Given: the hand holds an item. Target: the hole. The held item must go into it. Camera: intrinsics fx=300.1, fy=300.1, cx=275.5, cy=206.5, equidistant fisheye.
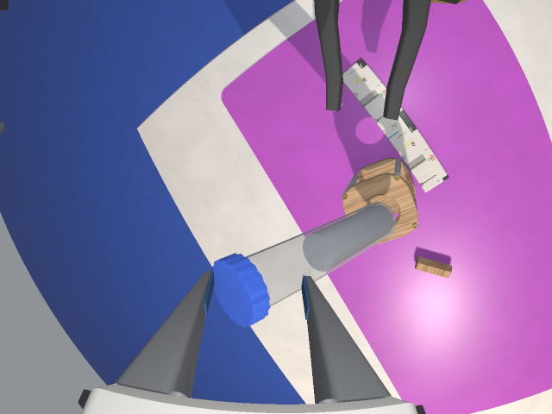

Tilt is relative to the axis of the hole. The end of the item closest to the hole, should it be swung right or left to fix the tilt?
It should be swung left.
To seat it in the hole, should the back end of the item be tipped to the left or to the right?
right
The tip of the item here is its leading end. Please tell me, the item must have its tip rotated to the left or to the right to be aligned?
To the left.
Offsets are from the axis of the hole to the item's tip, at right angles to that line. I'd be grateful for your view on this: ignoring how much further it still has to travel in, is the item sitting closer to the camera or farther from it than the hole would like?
closer
